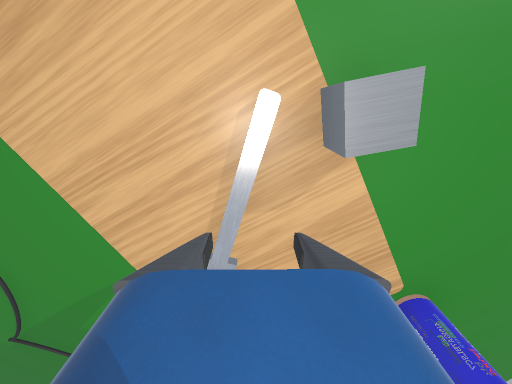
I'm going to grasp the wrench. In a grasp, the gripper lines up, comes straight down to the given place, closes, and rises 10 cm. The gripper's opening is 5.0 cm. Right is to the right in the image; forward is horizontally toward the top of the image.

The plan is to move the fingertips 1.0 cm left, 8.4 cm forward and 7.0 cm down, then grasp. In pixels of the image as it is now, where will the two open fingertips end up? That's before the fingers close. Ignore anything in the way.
(208, 94) and (272, 95)

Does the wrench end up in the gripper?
No.

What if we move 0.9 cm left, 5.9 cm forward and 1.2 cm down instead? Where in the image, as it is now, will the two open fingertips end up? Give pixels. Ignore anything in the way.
(192, 138) and (281, 138)
